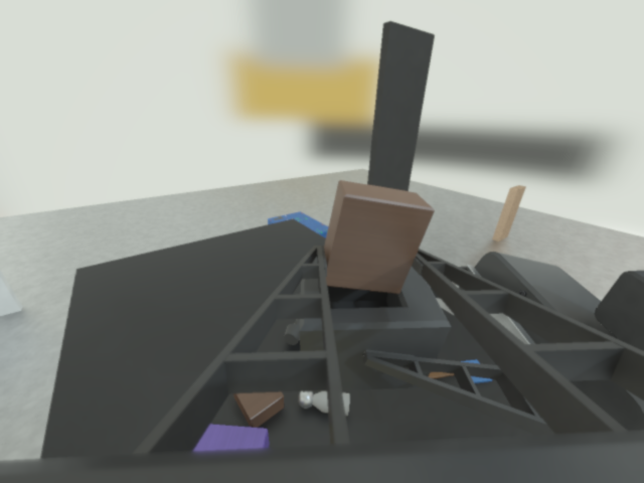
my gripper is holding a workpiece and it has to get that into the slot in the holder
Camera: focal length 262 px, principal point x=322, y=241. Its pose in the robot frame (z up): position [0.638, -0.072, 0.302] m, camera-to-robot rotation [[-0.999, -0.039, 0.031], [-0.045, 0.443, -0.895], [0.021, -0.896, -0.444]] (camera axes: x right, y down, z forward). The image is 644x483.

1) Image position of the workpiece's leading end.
x=358, y=277

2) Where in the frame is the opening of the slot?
x=360, y=289

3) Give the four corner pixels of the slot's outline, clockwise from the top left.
x=321, y=276, x=391, y=275, x=403, y=304, x=323, y=306

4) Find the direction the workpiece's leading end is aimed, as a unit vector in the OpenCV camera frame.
[-0.18, 0.86, 0.48]

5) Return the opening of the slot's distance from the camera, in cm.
14.5 cm

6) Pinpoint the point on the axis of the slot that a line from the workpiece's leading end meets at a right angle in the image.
x=361, y=281

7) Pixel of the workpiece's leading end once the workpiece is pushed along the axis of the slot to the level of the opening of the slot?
x=357, y=286

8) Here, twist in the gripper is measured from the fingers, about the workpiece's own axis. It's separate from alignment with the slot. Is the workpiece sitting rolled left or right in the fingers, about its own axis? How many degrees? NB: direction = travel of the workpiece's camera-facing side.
0°

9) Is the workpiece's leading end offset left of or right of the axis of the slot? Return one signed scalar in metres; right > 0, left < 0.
-0.0019

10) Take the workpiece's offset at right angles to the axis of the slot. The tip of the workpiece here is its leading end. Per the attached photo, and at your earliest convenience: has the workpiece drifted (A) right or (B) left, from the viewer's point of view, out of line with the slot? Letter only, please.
B

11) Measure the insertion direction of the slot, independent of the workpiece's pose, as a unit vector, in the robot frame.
[0.00, -0.14, -0.99]

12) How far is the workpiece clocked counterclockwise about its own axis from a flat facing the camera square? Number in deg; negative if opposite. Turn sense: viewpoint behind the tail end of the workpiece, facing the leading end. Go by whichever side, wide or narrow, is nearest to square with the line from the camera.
+20

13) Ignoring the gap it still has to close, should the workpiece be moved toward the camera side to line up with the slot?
Yes

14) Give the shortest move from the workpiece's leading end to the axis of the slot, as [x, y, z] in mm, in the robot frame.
[-1.5, 2.6, -0.4]

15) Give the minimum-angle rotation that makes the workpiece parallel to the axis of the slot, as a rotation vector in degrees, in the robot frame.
[-6, 9, -1]

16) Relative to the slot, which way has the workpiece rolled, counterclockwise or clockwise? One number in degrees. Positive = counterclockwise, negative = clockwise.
0

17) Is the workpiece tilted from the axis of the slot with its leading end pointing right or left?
left

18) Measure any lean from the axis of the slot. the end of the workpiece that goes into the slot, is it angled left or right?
left

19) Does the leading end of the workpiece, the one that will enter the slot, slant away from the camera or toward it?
toward

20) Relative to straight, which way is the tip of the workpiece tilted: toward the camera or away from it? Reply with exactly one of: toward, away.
toward

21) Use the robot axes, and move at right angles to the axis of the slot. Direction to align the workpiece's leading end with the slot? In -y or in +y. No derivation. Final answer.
+y

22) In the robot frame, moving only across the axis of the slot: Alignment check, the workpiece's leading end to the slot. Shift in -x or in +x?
-x
